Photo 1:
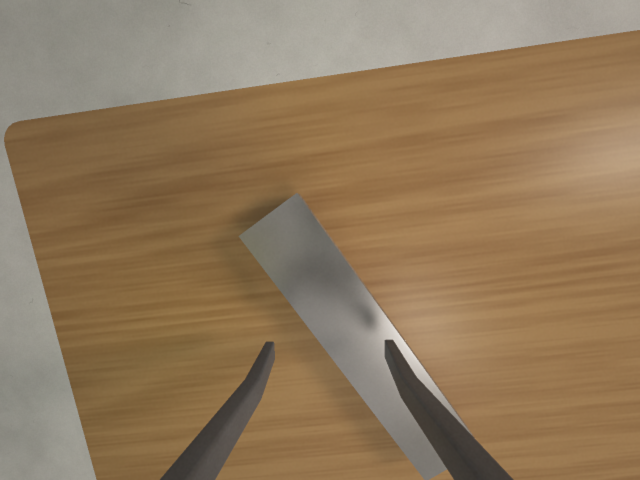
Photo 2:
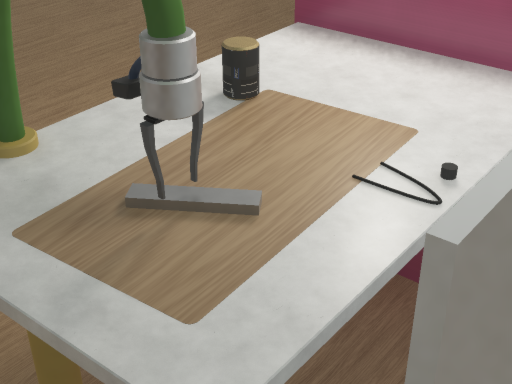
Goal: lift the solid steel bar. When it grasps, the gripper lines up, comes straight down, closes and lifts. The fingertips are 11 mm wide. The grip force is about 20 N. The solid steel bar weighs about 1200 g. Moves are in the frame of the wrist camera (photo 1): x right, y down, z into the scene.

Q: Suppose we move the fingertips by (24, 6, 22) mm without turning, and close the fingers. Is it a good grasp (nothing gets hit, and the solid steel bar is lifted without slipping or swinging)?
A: No.

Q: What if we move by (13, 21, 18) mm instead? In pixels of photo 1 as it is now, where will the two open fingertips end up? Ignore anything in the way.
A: (300, 370) and (398, 369)

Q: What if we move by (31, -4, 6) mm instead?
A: (330, 338) and (436, 336)

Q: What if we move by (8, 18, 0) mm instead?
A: (288, 383) and (397, 381)

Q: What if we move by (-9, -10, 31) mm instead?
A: (269, 316) and (359, 314)

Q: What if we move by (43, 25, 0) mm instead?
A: (351, 395) and (462, 394)

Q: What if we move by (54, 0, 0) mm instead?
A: (370, 350) and (481, 348)
